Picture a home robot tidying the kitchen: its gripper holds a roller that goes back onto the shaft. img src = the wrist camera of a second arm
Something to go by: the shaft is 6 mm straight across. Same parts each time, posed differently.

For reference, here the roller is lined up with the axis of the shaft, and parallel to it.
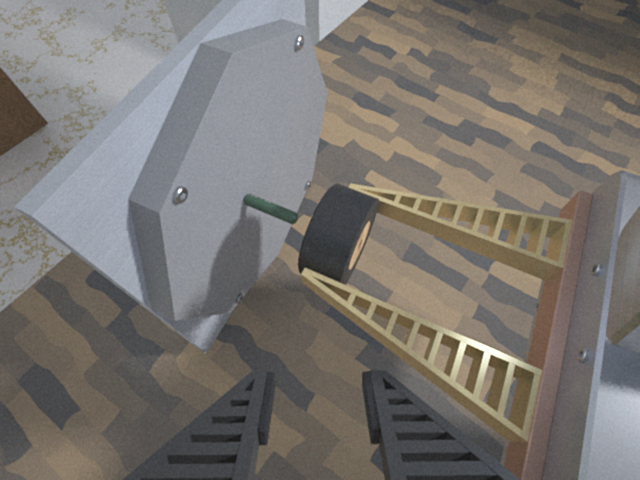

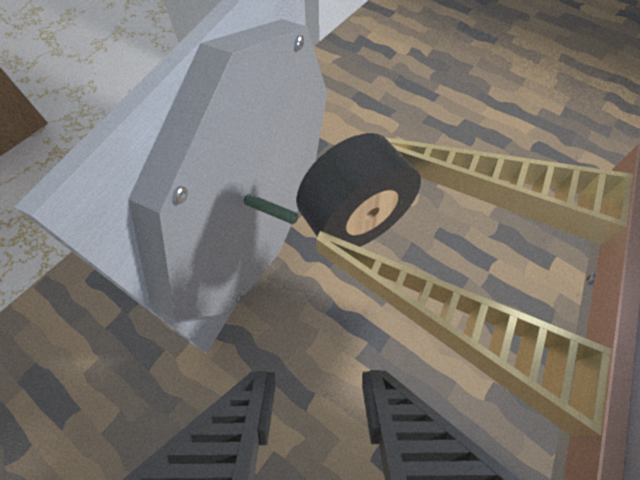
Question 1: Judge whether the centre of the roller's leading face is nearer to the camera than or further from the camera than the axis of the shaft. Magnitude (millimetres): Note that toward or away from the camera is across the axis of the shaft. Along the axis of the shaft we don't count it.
nearer, 19 mm
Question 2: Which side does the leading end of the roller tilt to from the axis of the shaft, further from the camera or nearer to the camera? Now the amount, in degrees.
further, 22°
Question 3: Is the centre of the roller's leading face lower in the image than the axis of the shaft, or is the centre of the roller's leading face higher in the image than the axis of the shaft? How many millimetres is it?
higher, 24 mm
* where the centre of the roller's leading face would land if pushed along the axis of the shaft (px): (304, 163)

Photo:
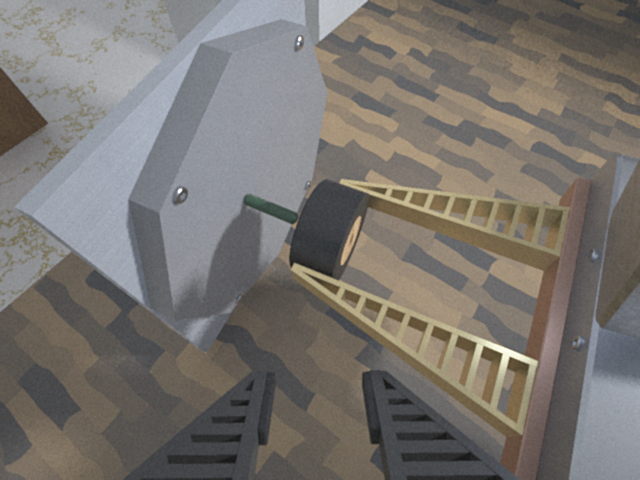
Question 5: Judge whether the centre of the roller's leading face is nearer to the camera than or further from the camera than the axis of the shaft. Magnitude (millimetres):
nearer, 1 mm
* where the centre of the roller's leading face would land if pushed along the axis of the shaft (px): (295, 219)

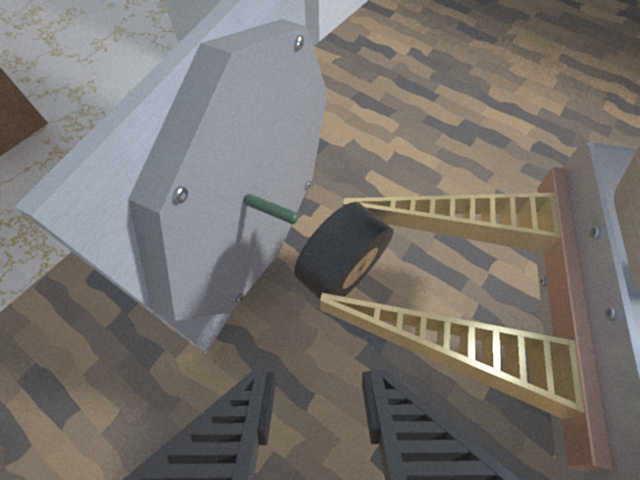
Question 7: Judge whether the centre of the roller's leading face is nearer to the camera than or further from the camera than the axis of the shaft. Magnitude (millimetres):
further, 1 mm
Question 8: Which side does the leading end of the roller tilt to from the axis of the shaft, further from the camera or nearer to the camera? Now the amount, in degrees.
further, 7°
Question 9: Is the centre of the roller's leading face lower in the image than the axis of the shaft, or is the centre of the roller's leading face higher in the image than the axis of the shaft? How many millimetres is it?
lower, 3 mm
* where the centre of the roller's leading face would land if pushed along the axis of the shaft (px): (294, 226)

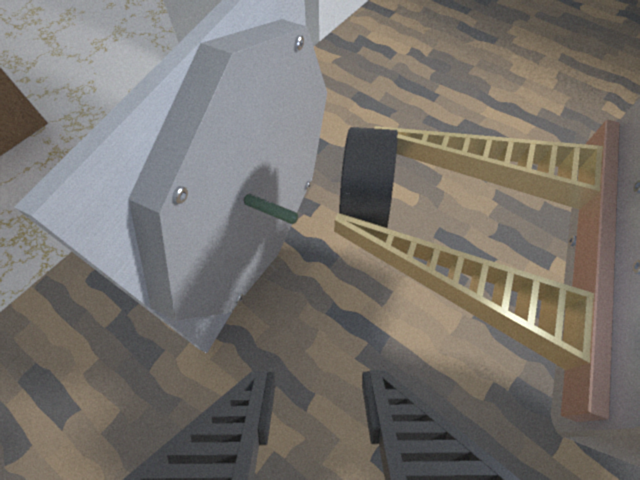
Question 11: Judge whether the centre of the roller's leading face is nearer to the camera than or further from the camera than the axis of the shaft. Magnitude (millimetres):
nearer, 4 mm
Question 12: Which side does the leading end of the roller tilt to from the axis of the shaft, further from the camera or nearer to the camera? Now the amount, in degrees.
nearer, 6°
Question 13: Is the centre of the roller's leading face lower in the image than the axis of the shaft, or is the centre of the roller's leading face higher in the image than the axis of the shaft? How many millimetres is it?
higher, 25 mm
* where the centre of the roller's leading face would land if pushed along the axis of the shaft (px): (314, 167)

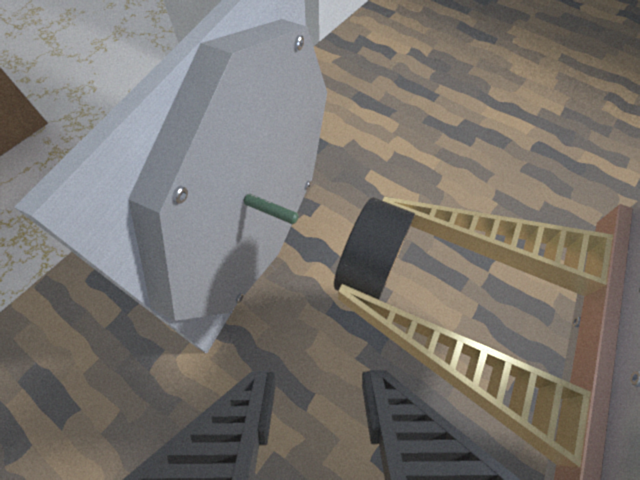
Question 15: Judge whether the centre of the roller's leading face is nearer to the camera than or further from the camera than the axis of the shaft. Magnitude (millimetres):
0 mm
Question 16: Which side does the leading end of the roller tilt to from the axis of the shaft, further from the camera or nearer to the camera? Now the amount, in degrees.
0°
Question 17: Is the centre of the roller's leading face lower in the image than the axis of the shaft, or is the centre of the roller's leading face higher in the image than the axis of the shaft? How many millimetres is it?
0 mm
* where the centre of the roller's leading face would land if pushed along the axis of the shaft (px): (296, 219)

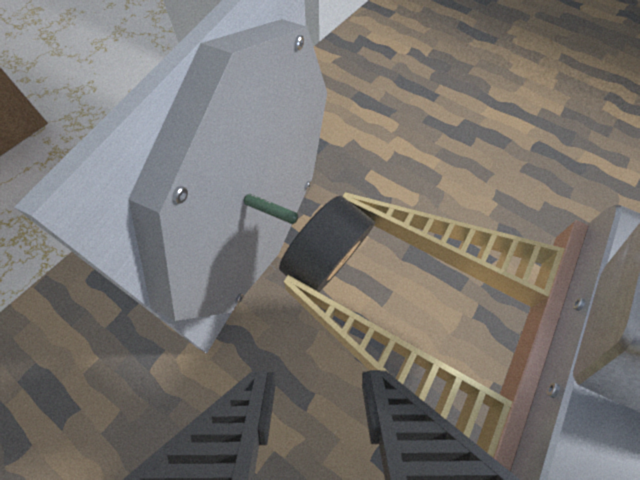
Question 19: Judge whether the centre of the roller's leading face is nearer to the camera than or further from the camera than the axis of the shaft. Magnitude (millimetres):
further, 1 mm
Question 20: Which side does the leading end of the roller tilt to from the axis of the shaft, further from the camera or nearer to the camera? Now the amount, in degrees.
nearer, 3°
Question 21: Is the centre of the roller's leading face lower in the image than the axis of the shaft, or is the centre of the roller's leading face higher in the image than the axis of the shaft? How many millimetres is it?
lower, 3 mm
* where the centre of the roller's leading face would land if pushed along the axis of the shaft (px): (294, 226)

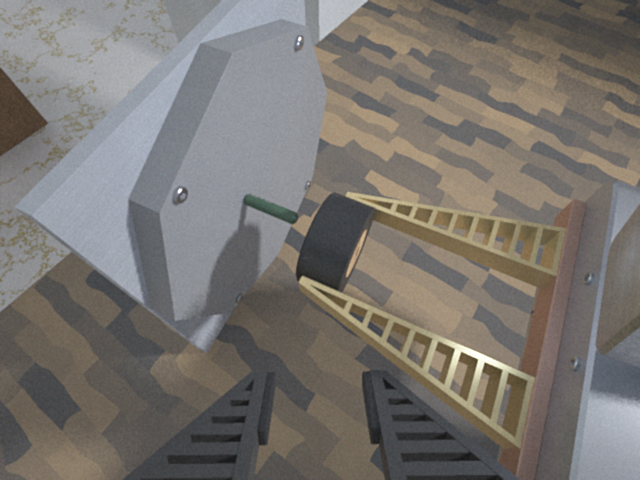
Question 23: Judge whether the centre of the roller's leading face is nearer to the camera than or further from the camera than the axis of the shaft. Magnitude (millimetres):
further, 2 mm
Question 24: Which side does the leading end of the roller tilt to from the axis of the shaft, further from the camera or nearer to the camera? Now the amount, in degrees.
nearer, 1°
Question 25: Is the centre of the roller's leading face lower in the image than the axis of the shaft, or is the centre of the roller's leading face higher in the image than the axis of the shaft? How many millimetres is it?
lower, 4 mm
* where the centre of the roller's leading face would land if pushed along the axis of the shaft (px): (294, 227)
